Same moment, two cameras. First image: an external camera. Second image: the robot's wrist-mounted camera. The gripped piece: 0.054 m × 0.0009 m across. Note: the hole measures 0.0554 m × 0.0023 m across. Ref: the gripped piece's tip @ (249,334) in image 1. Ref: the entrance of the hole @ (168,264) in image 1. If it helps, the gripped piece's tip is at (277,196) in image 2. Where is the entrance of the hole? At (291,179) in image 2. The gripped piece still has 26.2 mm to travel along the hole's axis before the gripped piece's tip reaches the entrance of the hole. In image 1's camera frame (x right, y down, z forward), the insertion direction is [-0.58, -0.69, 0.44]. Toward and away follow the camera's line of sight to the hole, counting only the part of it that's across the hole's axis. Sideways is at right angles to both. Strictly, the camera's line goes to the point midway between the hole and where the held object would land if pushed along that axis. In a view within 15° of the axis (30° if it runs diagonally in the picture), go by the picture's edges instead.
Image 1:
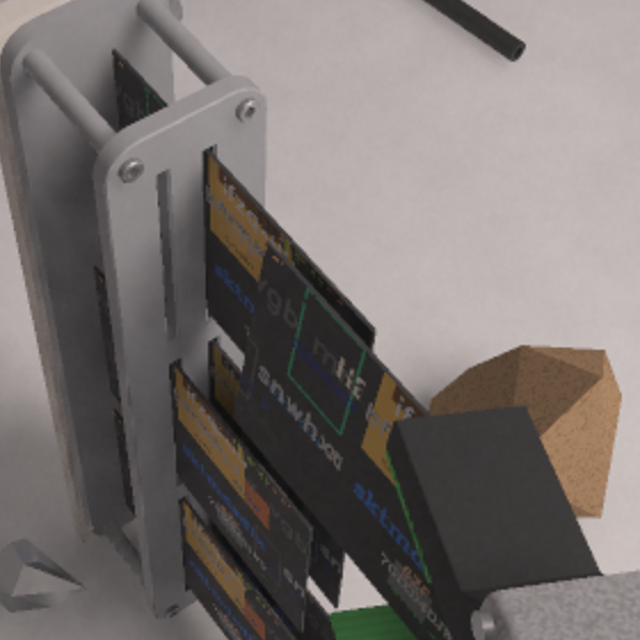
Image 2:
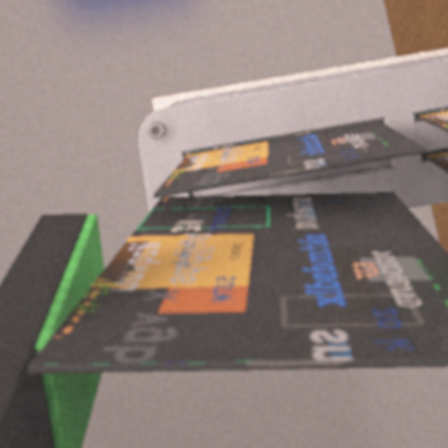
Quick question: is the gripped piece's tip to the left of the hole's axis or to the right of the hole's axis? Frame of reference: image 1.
Right
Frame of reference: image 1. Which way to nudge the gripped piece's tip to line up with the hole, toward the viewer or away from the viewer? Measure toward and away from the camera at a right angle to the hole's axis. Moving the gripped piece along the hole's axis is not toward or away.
Away
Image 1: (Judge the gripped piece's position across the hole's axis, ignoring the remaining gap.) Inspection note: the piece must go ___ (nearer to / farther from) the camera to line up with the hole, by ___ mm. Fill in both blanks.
Farther from, 3 mm
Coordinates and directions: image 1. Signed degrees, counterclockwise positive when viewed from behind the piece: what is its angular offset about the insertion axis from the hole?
-8.0
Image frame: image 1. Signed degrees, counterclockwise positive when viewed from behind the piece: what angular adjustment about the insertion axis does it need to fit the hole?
+8.0
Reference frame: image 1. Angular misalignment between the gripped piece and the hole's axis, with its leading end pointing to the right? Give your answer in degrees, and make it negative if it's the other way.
0.0
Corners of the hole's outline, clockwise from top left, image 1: (157,177), (167,172), (178,338), (169,343)
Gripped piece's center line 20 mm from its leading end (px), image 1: (310,404)
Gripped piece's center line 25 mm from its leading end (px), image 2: (277,222)
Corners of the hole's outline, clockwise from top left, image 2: (190,192), (391,158), (392,167), (191,200)
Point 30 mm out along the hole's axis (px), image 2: (295,204)
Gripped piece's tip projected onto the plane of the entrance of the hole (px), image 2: (276,175)
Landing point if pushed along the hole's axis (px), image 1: (175,248)
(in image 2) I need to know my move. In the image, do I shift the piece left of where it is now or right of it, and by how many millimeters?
Right of it, 4 mm
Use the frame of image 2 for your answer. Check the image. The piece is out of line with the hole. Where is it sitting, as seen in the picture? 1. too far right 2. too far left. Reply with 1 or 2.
2
